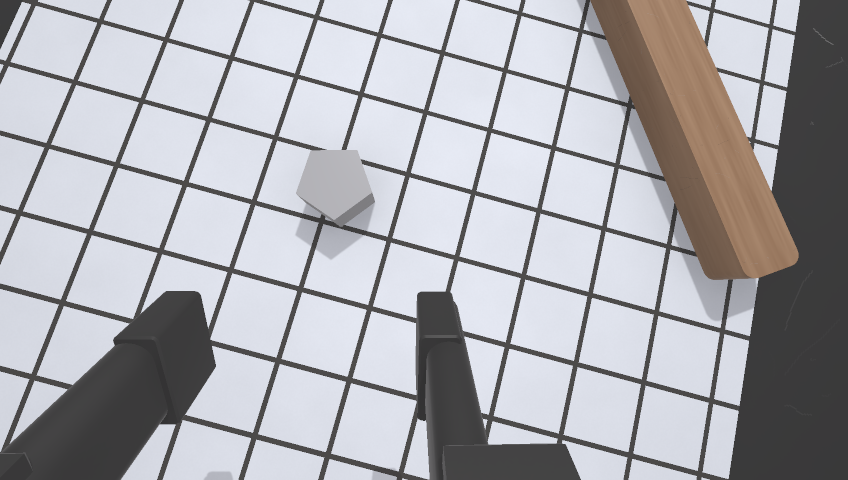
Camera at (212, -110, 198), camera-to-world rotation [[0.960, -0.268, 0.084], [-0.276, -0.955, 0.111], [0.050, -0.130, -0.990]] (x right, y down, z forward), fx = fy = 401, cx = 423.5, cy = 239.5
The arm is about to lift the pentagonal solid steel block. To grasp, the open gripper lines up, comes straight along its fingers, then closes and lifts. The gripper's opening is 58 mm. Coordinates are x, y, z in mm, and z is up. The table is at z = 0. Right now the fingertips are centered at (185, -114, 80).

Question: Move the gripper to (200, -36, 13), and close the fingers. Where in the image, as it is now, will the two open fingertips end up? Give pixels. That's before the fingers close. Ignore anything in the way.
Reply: (275, 146) and (398, 149)

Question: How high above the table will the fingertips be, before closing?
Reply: 13 mm

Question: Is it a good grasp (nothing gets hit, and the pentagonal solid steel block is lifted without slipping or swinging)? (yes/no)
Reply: yes
